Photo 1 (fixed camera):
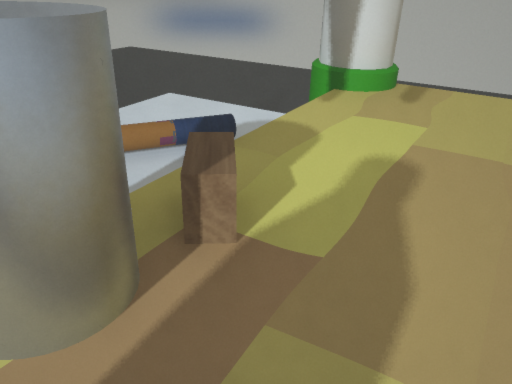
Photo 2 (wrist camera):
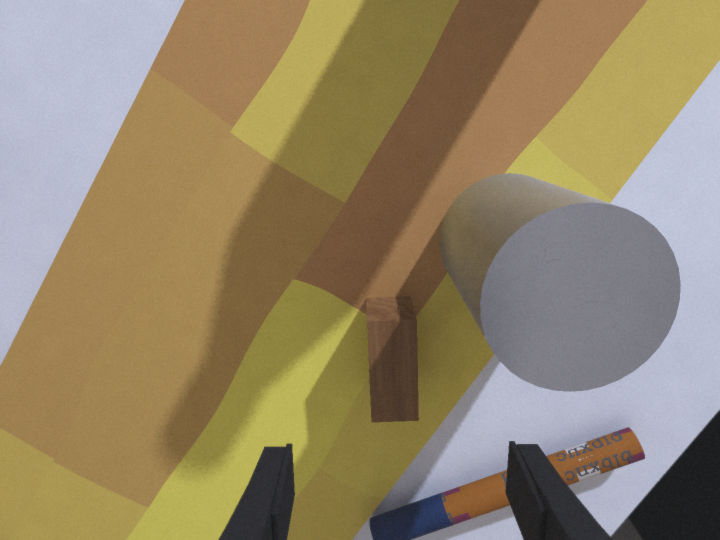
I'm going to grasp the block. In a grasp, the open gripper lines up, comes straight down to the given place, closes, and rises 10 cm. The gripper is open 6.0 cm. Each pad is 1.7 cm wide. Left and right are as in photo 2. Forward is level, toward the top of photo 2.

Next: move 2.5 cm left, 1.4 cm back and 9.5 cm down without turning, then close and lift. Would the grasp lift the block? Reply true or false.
false

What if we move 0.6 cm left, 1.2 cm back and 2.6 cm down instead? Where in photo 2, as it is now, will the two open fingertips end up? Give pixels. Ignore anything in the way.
(285, 450) and (465, 448)
